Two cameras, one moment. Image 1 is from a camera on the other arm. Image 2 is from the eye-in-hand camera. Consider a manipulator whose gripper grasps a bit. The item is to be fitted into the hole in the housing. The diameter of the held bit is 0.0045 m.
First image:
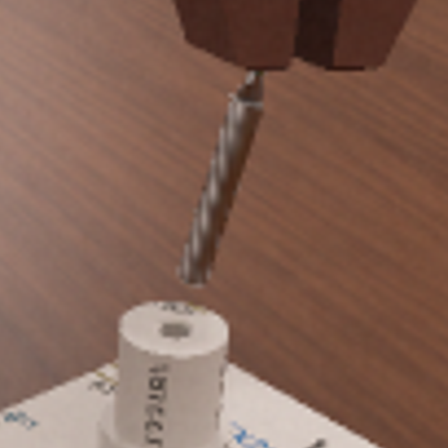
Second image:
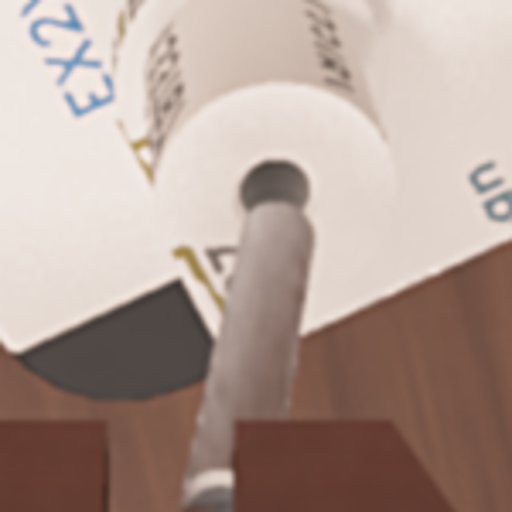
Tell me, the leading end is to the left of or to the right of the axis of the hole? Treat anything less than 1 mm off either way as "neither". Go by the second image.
neither

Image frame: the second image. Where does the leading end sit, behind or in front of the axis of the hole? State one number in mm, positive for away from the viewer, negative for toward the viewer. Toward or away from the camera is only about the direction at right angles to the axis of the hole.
-2.8

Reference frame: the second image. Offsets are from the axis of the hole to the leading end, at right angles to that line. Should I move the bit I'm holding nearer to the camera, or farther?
I should move it farther.

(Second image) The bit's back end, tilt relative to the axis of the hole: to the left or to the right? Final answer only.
left
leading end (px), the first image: x=191, y=279
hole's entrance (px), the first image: x=174, y=328
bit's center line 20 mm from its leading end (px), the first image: x=233, y=147
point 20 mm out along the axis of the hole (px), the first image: x=185, y=200
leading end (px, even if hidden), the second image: x=279, y=232
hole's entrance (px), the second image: x=276, y=195
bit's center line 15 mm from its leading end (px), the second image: x=251, y=375
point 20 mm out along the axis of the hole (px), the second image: x=314, y=378
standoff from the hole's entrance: 9.1 mm
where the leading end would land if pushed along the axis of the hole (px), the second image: x=263, y=157
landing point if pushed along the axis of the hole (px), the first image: x=186, y=336
